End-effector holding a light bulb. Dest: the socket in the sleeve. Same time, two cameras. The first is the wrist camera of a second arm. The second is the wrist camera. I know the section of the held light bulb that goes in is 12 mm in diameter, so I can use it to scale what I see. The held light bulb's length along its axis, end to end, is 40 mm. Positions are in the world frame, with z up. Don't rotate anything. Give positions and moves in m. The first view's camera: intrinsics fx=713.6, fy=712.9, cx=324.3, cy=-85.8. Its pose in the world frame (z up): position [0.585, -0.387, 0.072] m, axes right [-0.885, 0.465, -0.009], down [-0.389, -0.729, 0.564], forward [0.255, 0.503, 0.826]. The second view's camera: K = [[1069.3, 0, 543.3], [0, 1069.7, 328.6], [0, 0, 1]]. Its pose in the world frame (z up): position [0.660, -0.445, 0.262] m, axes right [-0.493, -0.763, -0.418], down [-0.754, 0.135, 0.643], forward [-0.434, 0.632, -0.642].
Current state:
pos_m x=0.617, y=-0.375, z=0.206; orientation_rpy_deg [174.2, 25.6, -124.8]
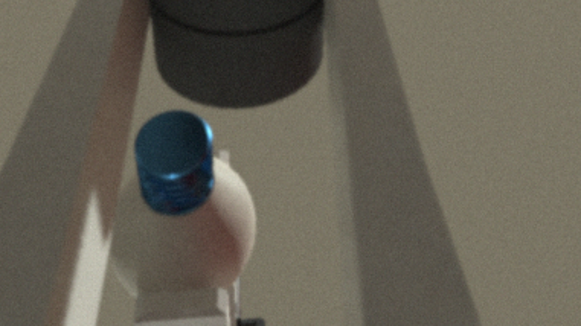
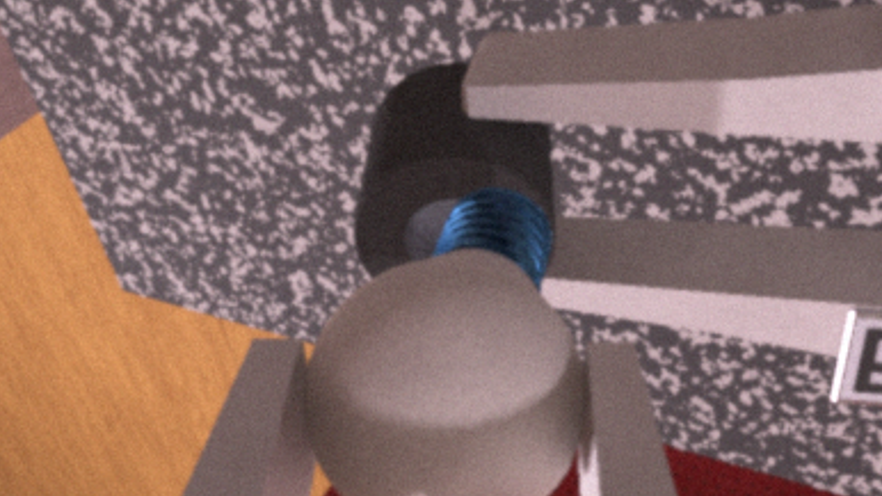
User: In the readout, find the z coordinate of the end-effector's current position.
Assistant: 0.206 m
